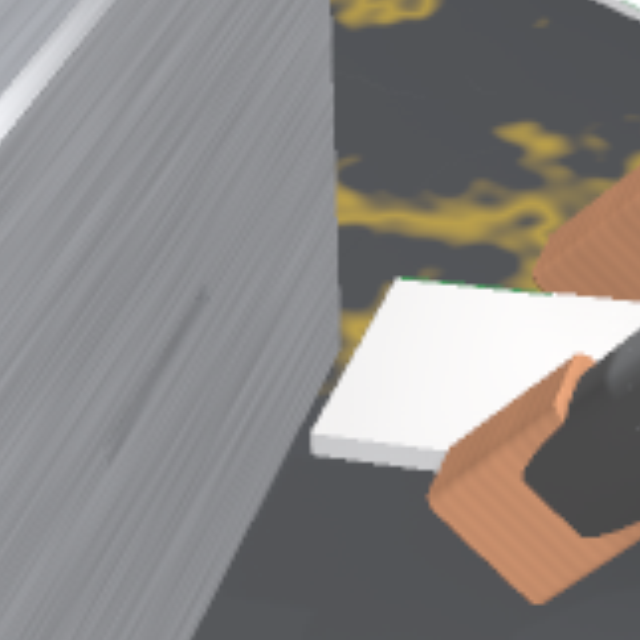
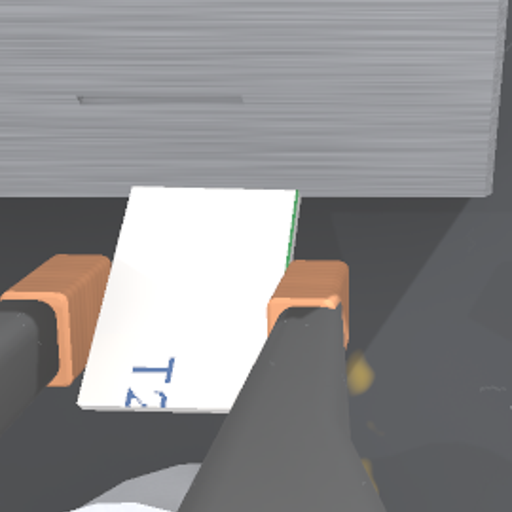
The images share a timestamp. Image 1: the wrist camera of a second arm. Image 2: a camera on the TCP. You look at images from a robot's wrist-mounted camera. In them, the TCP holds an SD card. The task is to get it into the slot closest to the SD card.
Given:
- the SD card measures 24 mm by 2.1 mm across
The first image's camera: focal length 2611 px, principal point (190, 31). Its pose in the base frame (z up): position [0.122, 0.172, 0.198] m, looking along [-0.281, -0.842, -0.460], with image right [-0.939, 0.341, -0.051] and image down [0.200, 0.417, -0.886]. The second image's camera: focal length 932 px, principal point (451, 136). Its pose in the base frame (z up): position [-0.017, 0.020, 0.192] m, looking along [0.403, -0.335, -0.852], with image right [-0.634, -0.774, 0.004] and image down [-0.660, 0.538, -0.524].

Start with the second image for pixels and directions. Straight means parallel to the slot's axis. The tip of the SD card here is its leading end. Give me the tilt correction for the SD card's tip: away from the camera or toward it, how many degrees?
Toward the camera, 3°

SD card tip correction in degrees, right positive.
-2

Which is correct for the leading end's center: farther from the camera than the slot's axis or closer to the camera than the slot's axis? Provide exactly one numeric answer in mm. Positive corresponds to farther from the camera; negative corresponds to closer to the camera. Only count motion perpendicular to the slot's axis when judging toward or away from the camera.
0.1

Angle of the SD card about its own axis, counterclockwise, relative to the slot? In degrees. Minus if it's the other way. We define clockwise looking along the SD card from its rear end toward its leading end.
0

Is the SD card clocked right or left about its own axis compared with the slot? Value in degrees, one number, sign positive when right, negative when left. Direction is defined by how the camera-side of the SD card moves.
0
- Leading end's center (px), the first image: (355, 361)
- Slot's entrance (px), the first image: (160, 369)
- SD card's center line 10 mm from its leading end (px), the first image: (471, 375)
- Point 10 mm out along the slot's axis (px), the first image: (277, 387)
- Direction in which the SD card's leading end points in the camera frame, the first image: [-0.93, -0.07, 0.36]
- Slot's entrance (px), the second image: (160, 100)
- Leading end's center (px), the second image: (217, 191)
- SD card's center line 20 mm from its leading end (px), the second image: (192, 320)
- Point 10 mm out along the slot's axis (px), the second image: (149, 158)
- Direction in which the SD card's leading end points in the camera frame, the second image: [0.02, -0.82, 0.57]
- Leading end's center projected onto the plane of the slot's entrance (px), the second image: (228, 112)
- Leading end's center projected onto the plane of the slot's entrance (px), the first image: (200, 337)
